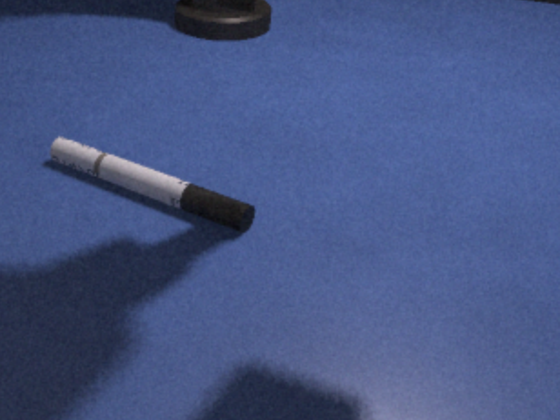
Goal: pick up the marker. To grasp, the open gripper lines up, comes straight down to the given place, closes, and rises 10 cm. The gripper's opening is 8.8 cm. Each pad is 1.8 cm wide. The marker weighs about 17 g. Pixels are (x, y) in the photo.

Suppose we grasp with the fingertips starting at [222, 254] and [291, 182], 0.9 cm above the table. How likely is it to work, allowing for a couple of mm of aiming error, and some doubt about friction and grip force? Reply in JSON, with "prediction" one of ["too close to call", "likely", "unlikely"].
{"prediction": "too close to call"}
